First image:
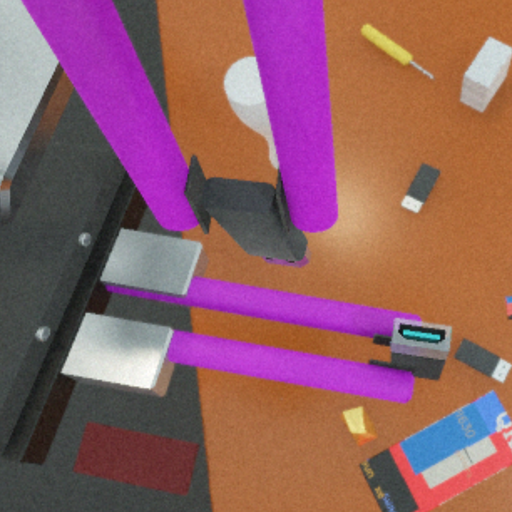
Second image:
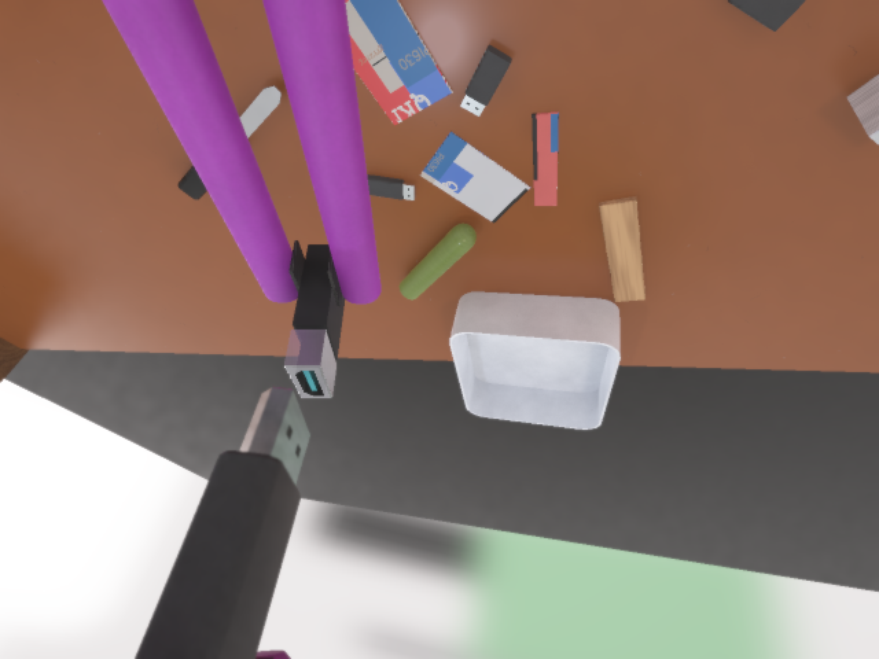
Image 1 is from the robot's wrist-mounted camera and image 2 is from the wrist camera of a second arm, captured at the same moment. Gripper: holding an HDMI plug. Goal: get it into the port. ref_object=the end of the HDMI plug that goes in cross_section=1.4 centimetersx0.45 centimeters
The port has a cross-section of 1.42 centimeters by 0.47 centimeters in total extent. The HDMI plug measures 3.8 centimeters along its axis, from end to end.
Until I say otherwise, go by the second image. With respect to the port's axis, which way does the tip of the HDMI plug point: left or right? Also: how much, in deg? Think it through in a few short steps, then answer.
Tip at (287,411)
20 mm back along its center line: (232,571)
If it were straight, that would be at (256,574)
The difference has a component of 24.8 px left
At about 9.39 px/mm, that's 24.8 / 9.39 = 2.6 mm
Its back end leans asin(2.6 / 20) = 7° that way, so its tip points right
So: right, 7°
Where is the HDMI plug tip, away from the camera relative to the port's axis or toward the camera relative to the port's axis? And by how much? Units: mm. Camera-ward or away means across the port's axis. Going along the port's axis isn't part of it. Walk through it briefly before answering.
The second image: tip at (287,411), port at (309,383)
The first image: tip at (286,257), port at (421,333)
Let g be the gap along the axis, d the offset away from the second image's camera, and s the offset to the right in the second image
s ≈ -3.0 mm
In the second image it looks 4.1 mm out along the axis: 0.91 g + 0.42 d + 0.01 s = 4.1
In the first image it looks -40.5 mm across the axis (right is positive): 0.97 d + 0.23 s = -40.5
Solving: g = 23.5 mm, d = -41.0 mm
So: toward, 41.0 mm
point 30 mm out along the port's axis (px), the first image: (428,296)
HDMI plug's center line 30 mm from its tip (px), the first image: (250,211)
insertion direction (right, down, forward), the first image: [0.01, 0.43, 0.90]
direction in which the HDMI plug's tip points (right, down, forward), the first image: [0.11, 0.33, 0.94]
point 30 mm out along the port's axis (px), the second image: (288,516)
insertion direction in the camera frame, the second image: [-0.01, -0.84, 0.54]
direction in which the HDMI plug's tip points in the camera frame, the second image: [0.10, -0.79, 0.60]
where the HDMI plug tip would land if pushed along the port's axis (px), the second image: (311,280)
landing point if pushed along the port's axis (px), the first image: (298,290)
